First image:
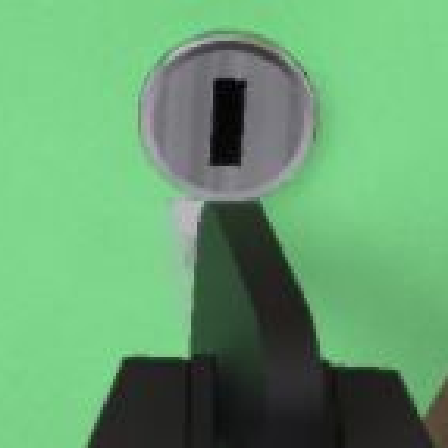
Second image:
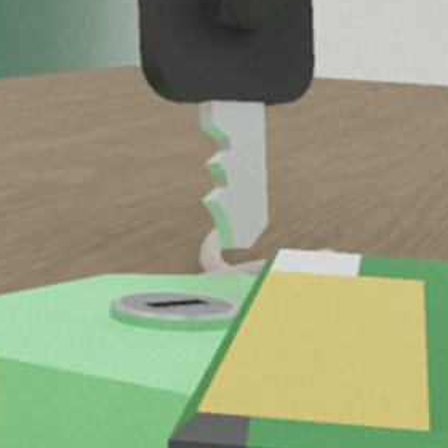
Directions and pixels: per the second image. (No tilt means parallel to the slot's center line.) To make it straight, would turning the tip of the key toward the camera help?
No

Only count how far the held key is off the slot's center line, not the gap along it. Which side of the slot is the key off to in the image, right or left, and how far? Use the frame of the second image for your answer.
Right, 7 mm

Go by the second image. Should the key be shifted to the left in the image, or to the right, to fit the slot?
It should be shifted to the left.

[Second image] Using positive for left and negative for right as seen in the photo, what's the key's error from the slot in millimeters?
-7 mm

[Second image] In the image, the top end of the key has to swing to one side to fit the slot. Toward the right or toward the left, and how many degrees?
Toward the right, 5°

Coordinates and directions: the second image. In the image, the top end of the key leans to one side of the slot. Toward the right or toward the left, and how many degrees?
Toward the left, 5°

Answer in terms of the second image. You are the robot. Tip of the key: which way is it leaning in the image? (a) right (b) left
a
